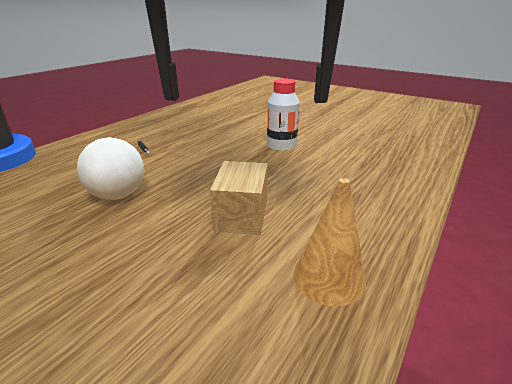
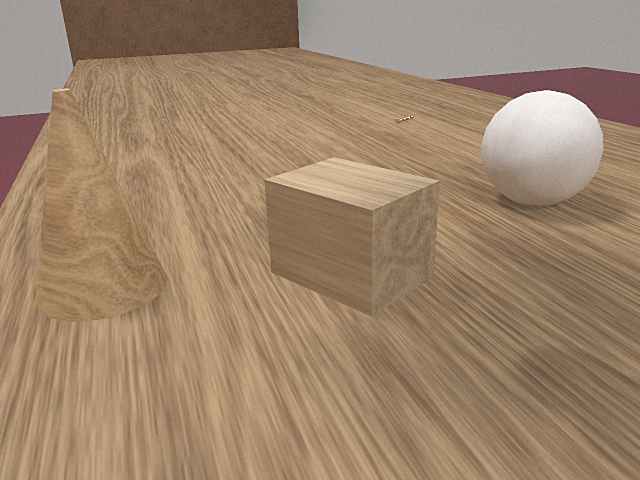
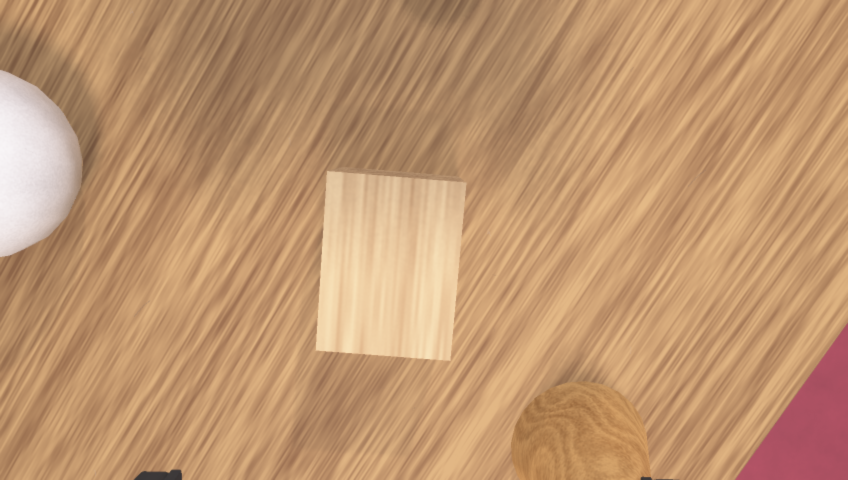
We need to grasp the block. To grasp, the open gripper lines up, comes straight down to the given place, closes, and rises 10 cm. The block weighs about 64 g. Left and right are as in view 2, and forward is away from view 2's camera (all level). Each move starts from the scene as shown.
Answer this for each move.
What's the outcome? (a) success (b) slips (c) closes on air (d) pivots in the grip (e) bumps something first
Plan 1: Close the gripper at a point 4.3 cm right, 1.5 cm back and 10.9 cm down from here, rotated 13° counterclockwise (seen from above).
a
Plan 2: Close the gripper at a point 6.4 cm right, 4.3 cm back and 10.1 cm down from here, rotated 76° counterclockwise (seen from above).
e
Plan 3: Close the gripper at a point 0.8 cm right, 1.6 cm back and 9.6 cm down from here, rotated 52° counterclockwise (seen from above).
b
